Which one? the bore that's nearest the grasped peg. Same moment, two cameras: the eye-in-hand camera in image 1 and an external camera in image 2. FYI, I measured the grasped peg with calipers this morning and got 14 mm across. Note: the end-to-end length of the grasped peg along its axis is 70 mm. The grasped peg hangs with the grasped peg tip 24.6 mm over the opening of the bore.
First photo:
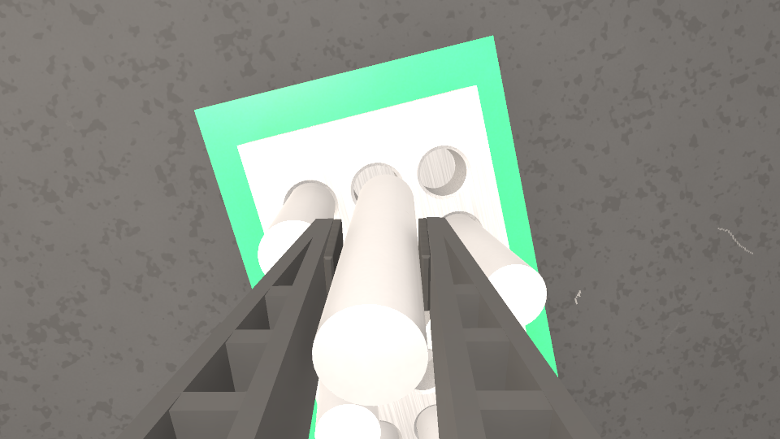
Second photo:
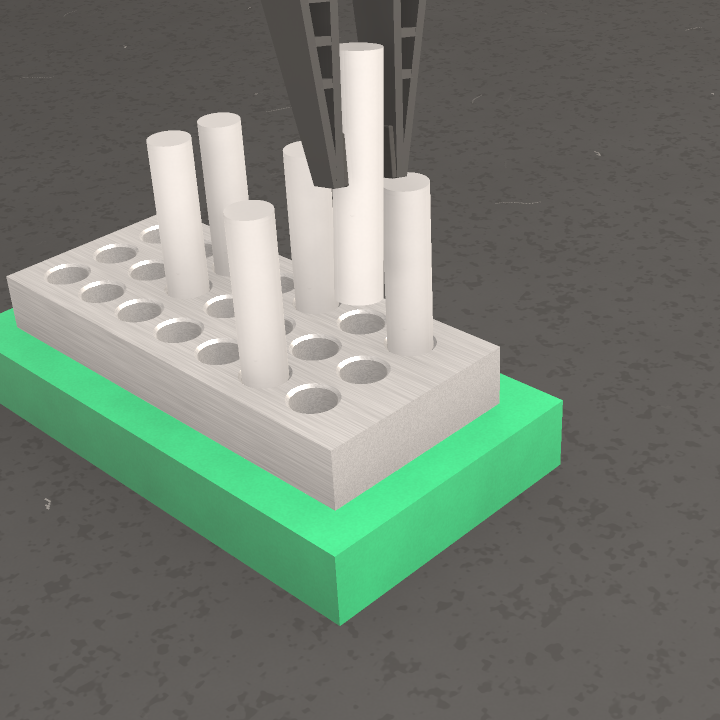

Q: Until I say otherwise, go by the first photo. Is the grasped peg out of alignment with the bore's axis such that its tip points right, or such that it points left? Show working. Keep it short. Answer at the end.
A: Tip at (386, 201)
50 mm back along its center line: (377, 286)
If it were straight, that would be at (412, 256)
The difference has a component of 34.5 px left
At about 6.37 px/mm, that's 34.5 / 6.37 = 5.4 mm
Its tail end leans asin(5.4 / 50) = 6° that way, so its tip points right
Final answer: right
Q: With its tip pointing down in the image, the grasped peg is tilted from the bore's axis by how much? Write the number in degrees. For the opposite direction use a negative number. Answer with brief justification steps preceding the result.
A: Tip at (386, 201)
50 mm back along its center line: (377, 286)
If it were straight, that would be at (412, 256)
The difference has a component of 30.8 px down in the image
At about 6.14 px/mm, that's 30.8 / 6.14 = 5.0 mm
Its tail end leans asin(5.0 / 50) = 6° that way, so its tip points up in the image
Final answer: -6
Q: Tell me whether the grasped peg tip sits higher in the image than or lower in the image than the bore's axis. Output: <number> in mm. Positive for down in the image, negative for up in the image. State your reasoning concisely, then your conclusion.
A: Tip at (386, 201), bore at (377, 189)
Gap along the axis ≈ 24.6 mm
Pushed straight in, it lands at (379, 187)
Its miss has a component of 2.0 px up in the image
Scale that way ≈ 3.33 px/mm
Offset = 2.0 / 3.33 = 0.6 mm
Final answer: -0.6
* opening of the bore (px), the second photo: (363, 369)
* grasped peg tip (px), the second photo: (359, 297)
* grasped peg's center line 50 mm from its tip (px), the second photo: (357, 121)
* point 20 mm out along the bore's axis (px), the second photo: (360, 309)
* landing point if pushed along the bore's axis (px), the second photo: (363, 370)
